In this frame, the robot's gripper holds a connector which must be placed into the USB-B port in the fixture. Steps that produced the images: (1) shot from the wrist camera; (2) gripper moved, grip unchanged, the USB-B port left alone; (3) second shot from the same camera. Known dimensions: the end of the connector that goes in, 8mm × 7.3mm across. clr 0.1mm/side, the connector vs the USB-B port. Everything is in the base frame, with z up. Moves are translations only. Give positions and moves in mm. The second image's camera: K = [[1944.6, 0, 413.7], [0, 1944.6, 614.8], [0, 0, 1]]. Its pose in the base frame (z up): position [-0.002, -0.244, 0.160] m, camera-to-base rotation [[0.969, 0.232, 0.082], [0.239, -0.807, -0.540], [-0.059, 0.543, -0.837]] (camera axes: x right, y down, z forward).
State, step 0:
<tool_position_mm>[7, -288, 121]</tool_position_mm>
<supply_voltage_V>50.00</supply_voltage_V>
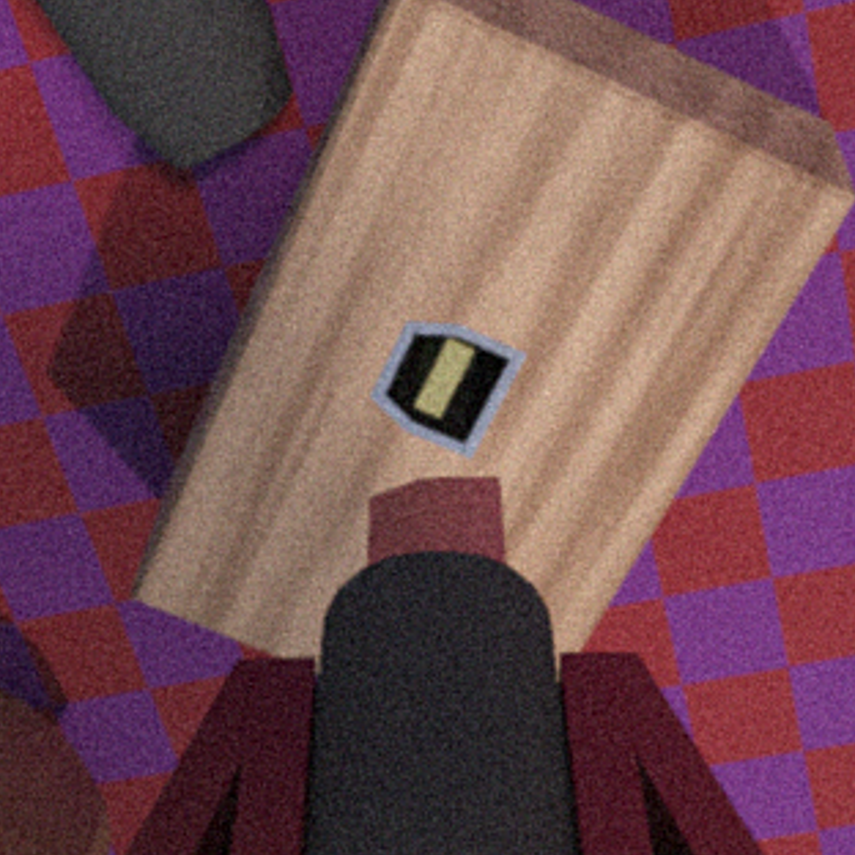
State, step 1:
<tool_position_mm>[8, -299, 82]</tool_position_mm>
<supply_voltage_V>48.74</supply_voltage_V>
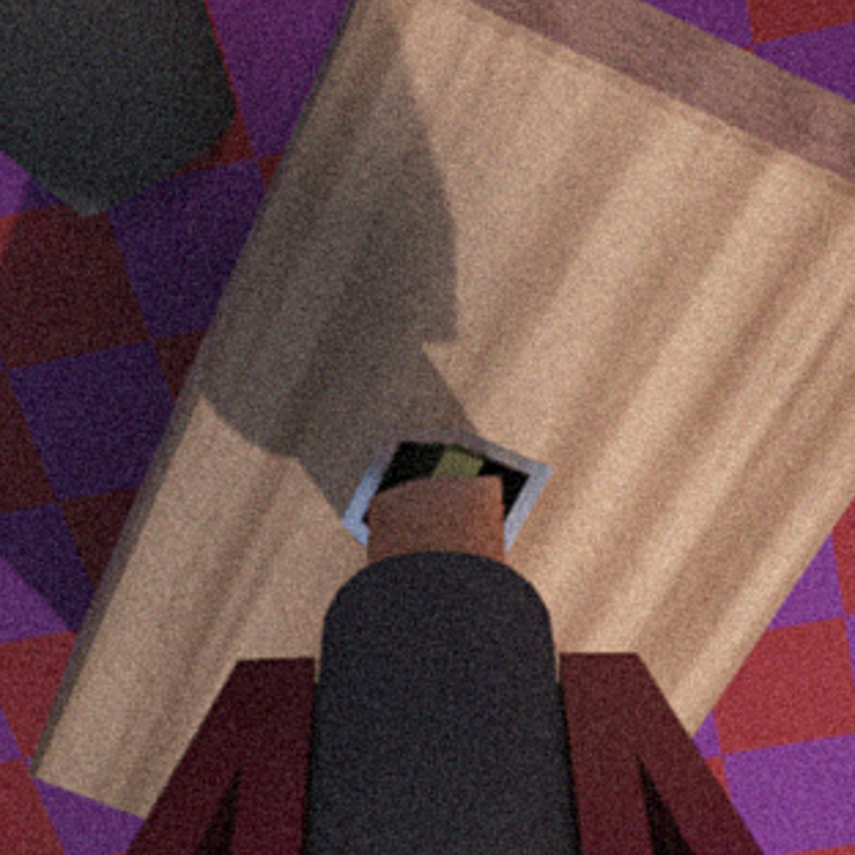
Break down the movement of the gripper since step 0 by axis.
[1, -11, -39]
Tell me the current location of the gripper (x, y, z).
[8, -299, 82]
